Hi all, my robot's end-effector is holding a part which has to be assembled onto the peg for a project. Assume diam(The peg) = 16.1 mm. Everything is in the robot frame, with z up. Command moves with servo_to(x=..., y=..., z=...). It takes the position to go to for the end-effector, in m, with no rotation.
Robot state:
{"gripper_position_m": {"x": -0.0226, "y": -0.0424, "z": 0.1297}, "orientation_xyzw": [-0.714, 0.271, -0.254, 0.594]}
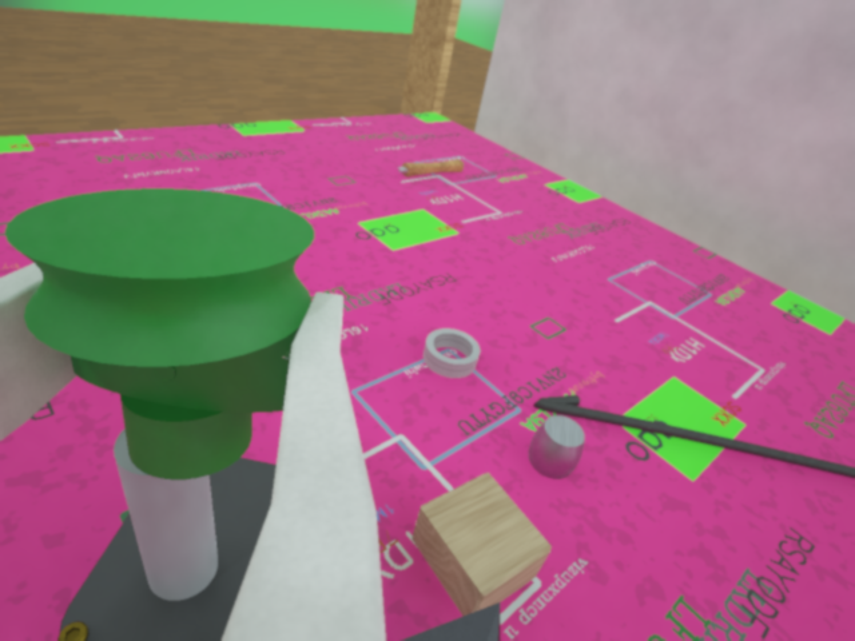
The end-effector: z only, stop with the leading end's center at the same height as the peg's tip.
servo_to(x=-0.0226, y=-0.0424, z=0.1275)
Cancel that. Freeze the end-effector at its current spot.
servo_to(x=-0.0226, y=-0.0424, z=0.1297)
